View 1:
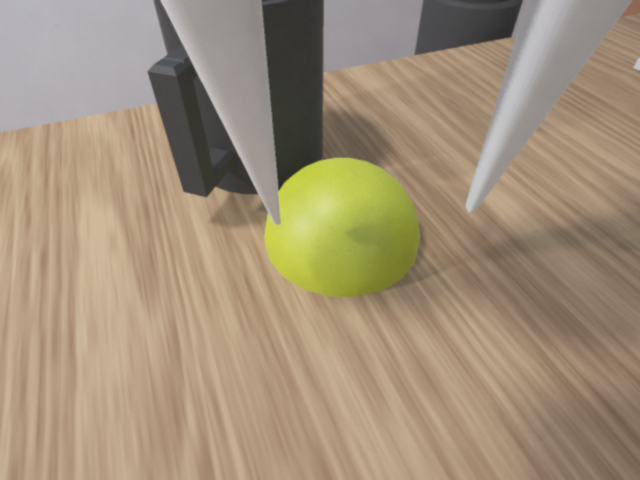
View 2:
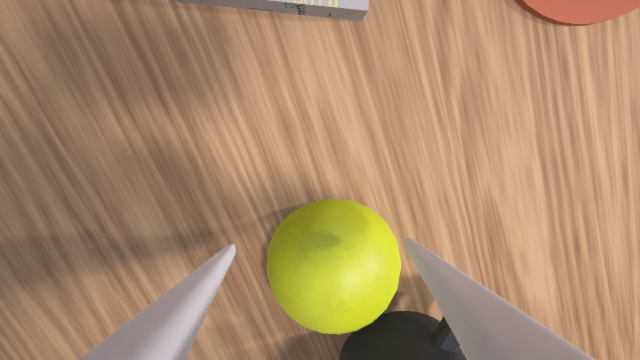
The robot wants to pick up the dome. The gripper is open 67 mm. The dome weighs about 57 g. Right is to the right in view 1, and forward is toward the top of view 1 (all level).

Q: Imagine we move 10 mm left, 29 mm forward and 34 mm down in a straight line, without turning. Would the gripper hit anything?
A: Yes
